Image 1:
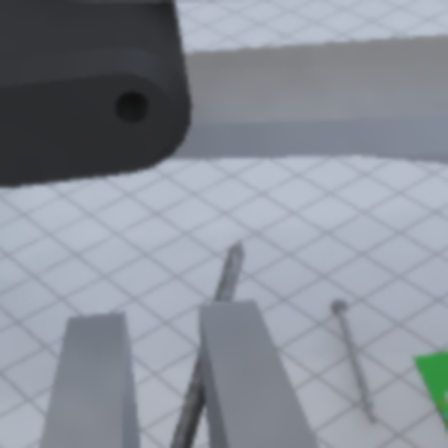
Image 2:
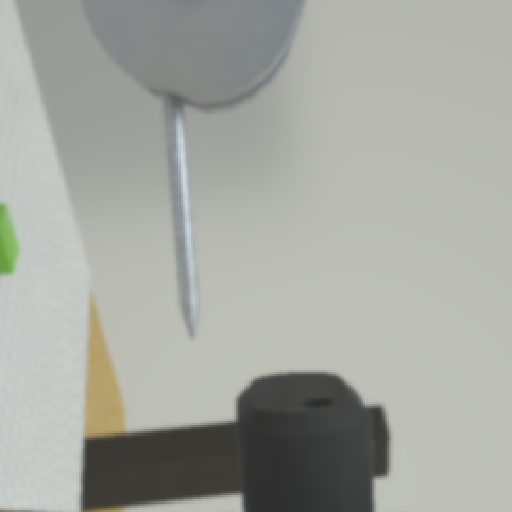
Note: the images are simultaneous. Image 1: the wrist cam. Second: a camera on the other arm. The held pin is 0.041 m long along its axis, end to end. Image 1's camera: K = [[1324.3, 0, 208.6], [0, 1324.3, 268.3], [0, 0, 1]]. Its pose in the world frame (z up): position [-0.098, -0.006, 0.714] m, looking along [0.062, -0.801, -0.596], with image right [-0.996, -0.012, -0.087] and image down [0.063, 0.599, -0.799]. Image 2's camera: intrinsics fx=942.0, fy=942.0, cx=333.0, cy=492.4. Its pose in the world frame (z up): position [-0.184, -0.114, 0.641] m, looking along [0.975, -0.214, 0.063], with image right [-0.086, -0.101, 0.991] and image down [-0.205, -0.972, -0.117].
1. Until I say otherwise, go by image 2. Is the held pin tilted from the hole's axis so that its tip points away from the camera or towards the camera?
towards

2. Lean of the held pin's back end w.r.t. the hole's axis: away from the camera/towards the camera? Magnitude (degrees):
away, 15 degrees

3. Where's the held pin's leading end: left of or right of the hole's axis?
left

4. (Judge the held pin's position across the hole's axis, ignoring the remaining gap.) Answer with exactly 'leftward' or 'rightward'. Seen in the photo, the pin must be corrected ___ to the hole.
rightward

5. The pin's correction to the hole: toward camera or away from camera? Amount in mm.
Away from camera, 9.5 mm.
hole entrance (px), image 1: [132, 107]
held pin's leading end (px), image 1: [240, 240]
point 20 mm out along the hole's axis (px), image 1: [139, 207]
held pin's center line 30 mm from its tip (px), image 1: [184, 436]
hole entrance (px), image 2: [316, 402]
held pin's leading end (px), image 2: [192, 339]
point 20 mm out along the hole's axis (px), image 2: [306, 209]
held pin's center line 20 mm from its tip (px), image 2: [174, 125]
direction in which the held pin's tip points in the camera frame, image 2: [0.08, 1.00, 0.05]
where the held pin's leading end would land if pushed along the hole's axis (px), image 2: [201, 431]
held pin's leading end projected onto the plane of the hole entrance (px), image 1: [231, 196]

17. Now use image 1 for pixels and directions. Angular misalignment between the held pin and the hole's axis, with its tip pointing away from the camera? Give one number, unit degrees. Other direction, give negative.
0
